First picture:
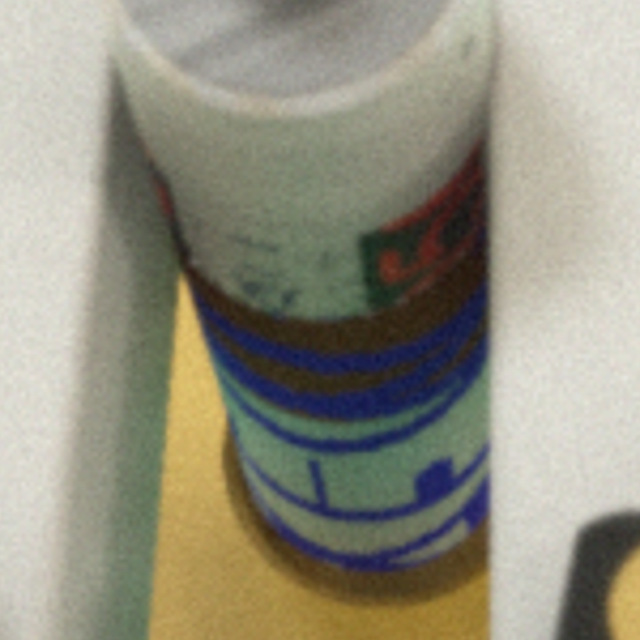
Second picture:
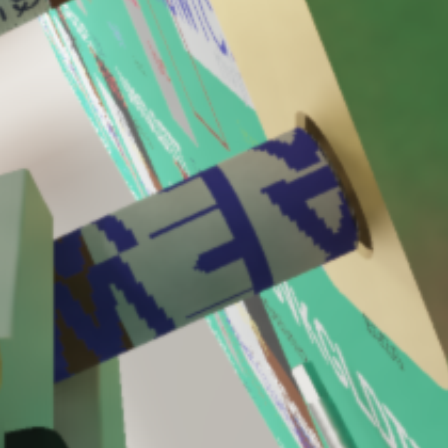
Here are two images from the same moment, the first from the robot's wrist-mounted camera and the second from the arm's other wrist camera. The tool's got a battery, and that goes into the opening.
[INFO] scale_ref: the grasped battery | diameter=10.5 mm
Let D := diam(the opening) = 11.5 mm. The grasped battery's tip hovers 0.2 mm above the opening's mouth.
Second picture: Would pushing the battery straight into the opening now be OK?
Yes. It's lined up and straight, so guide it straight in.

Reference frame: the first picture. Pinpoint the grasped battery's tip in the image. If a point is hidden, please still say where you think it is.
(375, 443)

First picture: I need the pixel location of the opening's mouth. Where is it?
(381, 450)

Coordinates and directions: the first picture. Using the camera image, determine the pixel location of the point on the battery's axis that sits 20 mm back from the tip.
(343, 259)

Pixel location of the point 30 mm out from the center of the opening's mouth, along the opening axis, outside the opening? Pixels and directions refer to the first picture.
(327, 150)

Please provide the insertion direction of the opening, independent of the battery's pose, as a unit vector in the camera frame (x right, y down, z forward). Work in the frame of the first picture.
[0.09, 0.45, 0.89]

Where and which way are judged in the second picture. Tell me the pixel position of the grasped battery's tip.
(329, 186)

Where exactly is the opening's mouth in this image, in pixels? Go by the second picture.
(332, 185)

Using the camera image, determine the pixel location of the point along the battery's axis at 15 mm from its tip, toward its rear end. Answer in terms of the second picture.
(150, 268)

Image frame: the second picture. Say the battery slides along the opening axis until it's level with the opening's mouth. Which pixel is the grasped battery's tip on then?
(331, 185)

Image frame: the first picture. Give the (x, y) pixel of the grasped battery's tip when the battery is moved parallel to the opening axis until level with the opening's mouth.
(375, 444)
